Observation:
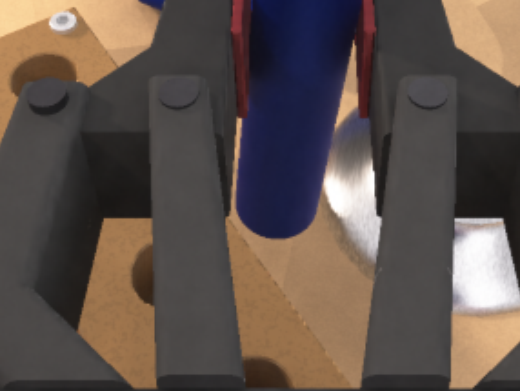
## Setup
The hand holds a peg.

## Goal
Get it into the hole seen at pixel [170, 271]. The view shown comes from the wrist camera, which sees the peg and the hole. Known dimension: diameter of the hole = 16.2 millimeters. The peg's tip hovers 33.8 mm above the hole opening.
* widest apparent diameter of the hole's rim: 79 px
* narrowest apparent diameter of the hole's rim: 68 px
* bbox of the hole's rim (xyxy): [131, 237, 209, 307]
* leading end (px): [276, 202]
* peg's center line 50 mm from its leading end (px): [304, 15]
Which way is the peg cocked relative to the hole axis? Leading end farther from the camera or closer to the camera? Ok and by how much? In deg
farther, 3°
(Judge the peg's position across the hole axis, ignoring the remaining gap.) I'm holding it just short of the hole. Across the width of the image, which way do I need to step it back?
To the left.
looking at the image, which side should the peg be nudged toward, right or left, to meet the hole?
left
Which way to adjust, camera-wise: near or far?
Far.
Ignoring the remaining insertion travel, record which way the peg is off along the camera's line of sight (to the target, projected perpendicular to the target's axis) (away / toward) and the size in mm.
Toward, 7.4 mm
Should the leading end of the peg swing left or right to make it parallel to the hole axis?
right
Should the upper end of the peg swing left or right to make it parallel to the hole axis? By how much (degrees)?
left, 3°
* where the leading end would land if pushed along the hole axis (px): [274, 295]
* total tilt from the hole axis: 5°
